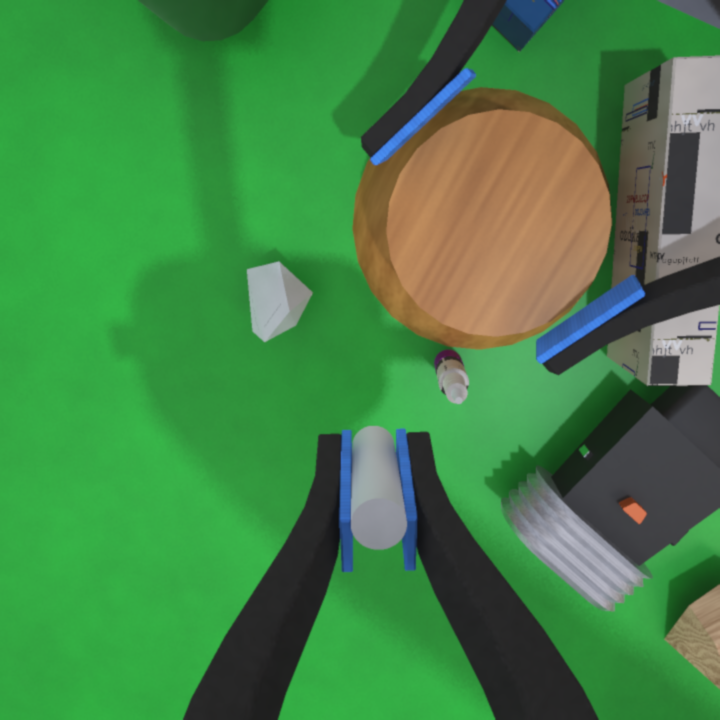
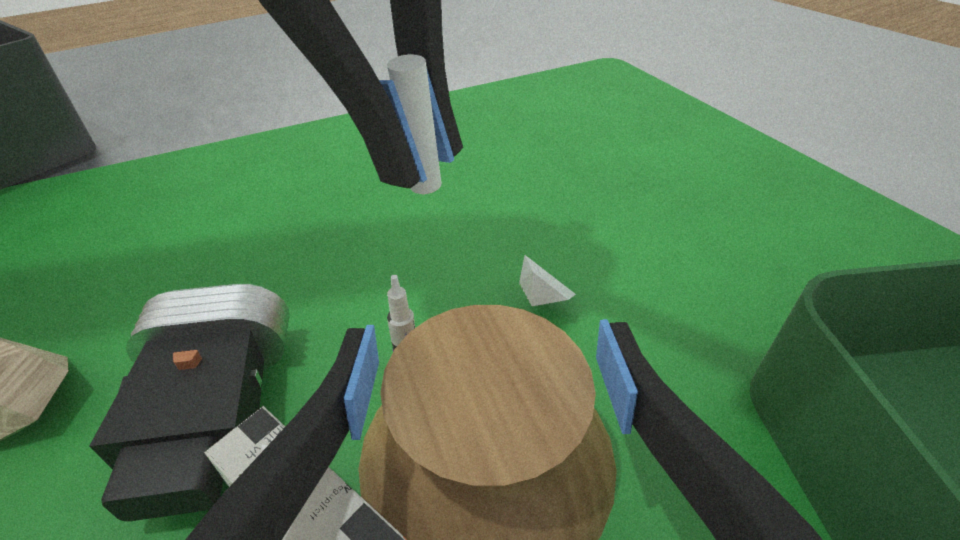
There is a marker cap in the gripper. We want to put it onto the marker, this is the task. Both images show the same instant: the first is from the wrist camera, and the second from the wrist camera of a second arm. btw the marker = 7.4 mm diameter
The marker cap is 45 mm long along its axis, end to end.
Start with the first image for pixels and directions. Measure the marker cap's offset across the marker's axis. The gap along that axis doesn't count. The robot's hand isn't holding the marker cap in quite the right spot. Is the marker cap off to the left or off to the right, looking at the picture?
It's off to the left.
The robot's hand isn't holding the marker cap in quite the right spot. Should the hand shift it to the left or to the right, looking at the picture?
It should shift it to the right.
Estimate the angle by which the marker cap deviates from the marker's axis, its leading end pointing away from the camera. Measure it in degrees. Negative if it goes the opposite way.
-1
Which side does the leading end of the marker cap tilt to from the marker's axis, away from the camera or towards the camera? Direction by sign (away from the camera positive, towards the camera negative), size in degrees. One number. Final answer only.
-1
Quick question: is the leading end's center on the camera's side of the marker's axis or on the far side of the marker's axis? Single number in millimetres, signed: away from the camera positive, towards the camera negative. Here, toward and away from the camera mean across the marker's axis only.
4.0
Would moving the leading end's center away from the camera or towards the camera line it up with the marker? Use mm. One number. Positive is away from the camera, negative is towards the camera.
-4.0
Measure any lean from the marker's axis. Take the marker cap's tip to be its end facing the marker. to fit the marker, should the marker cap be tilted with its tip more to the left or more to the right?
right
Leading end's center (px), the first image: (373, 445)
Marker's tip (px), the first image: (458, 400)
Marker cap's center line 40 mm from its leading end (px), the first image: (378, 513)
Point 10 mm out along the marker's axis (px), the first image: (461, 410)
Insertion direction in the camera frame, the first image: [0.07, -0.23, 0.97]
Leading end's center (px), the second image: (425, 185)
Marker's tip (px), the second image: (394, 276)
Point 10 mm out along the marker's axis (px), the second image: (390, 255)
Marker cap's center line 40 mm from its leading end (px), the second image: (408, 78)
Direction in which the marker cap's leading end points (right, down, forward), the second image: [0.06, 0.70, 0.71]
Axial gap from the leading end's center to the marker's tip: 23.8 mm
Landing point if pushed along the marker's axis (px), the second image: (430, 236)
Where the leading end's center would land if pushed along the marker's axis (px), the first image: (377, 417)
